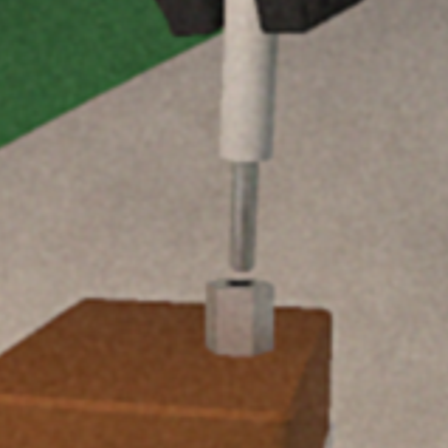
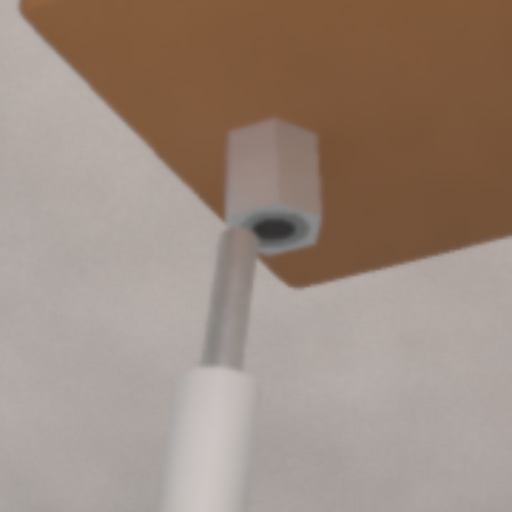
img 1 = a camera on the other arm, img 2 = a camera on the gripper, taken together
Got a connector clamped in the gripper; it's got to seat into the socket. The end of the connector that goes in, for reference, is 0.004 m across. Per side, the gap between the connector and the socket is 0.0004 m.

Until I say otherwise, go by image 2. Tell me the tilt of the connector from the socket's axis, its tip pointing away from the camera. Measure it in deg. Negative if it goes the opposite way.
7
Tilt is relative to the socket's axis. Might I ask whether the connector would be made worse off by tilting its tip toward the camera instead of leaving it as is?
No
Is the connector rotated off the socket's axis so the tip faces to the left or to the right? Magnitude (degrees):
Right, 7 degrees
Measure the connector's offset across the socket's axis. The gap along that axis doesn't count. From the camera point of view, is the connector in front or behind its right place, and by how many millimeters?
In front, 4.8 mm
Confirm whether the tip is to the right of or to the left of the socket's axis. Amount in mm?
Left, 3.6 mm
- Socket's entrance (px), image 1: (240, 283)
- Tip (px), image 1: (241, 269)
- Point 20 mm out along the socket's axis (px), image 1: (241, 158)
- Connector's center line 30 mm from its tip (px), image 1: (250, 76)
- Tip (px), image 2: (239, 235)
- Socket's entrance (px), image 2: (273, 229)
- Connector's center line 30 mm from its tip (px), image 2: (202, 505)
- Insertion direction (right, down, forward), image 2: [0.00, -0.82, 0.57]
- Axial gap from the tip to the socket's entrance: 3.4 mm
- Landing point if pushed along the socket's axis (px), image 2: (238, 206)
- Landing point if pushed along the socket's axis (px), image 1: (241, 291)
